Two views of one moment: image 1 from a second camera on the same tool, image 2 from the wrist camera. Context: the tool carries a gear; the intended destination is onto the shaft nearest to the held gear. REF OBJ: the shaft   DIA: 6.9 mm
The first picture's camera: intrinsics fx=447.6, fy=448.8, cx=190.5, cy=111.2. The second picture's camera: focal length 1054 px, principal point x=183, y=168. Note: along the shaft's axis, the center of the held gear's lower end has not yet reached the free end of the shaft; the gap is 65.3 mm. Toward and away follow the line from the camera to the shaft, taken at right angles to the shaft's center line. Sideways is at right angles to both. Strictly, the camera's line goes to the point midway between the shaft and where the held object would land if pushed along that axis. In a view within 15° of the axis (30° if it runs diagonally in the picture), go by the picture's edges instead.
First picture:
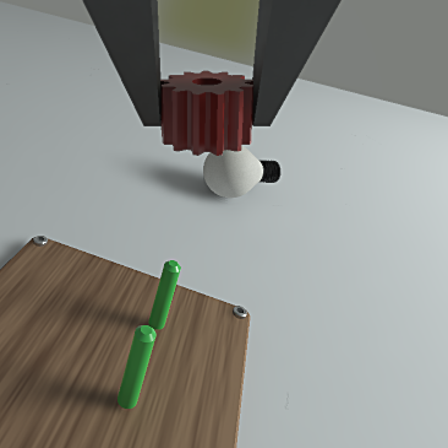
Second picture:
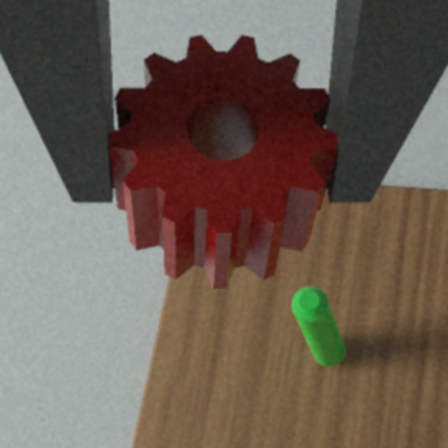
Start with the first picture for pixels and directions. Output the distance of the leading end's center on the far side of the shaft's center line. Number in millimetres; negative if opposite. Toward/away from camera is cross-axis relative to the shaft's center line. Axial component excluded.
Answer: 9.0
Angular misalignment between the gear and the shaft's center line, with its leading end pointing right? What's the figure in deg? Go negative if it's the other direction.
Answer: 14.0
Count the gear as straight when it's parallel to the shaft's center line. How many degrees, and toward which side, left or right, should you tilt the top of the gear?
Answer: 14.0 degrees, right
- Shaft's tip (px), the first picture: x=146, y=329
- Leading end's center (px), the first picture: x=206, y=137
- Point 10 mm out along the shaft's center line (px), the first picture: x=153, y=305
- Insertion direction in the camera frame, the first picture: [-0.24, 0.92, 0.31]
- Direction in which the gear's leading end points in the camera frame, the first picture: [0.00, 0.95, 0.31]
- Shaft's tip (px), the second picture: x=308, y=300
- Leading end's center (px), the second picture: x=218, y=193
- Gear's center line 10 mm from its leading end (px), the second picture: x=221, y=156
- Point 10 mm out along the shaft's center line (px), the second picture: x=301, y=281
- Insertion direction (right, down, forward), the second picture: [0.24, 0.45, 0.86]
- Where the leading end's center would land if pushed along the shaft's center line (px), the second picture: x=295, y=346
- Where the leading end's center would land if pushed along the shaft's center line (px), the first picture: x=157, y=311
